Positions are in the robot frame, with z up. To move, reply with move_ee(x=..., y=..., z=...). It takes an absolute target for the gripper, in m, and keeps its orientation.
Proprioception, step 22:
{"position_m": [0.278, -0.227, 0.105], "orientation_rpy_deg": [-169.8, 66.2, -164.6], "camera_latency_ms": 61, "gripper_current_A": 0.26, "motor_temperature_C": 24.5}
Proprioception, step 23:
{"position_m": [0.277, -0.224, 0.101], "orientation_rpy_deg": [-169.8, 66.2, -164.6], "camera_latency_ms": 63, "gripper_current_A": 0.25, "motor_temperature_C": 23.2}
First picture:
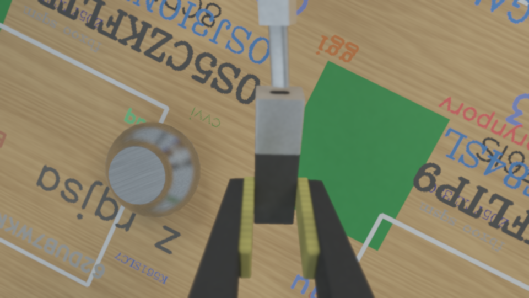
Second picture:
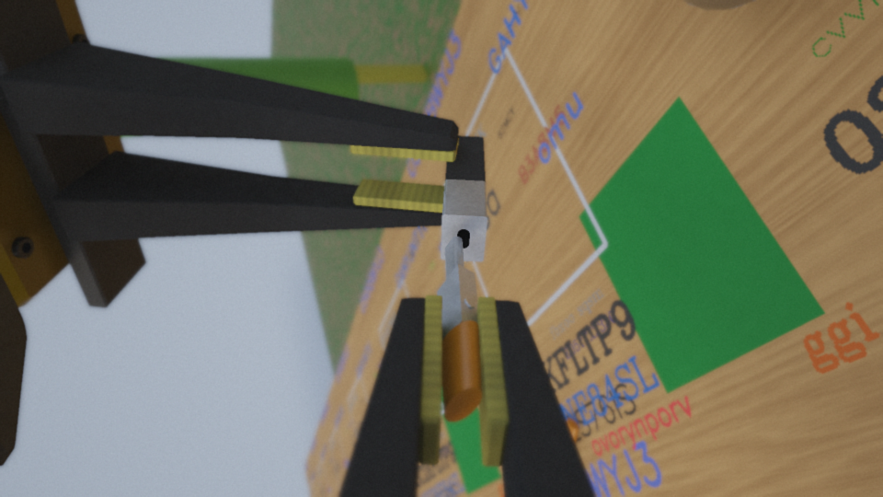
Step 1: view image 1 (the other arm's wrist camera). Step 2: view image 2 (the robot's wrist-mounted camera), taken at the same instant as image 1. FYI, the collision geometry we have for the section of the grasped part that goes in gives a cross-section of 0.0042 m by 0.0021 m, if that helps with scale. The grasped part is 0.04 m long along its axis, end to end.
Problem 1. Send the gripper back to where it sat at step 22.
move_ee(x=0.278, y=-0.227, z=0.105)
